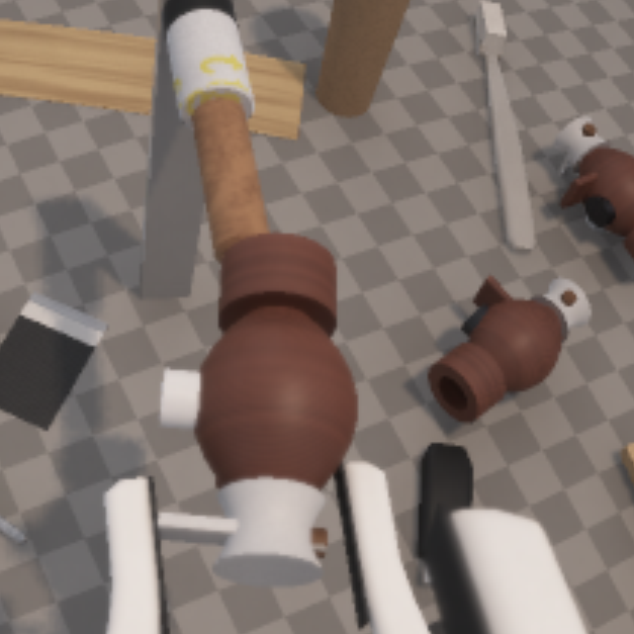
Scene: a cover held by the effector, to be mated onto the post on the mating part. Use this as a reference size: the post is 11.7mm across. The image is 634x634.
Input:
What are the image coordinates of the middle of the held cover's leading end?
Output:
x=278, y=265

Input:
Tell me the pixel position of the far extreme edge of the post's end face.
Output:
x=246, y=268

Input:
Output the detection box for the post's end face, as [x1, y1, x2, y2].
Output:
[221, 243, 267, 269]

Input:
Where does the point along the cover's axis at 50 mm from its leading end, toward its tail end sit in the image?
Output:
x=270, y=505

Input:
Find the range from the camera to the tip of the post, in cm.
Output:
20.5 cm

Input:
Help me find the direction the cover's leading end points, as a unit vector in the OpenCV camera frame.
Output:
[0.10, -0.93, 0.36]

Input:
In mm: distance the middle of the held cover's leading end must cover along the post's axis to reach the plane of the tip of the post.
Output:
3.9 mm

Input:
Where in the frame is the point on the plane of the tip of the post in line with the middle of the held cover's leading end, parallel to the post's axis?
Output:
x=275, y=249

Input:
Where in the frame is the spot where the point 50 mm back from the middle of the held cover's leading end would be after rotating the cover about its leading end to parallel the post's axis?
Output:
x=321, y=506

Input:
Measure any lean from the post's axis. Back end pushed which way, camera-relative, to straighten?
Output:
Away from the camera.

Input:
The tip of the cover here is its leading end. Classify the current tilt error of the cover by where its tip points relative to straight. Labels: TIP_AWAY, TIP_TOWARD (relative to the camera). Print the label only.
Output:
TIP_AWAY

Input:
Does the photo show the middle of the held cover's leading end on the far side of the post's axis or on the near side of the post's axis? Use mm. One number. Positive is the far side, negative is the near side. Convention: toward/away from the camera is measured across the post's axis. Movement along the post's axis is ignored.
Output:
-0.6

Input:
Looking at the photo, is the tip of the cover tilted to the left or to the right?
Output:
To the right.

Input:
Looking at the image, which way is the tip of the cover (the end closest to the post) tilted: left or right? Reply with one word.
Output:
right
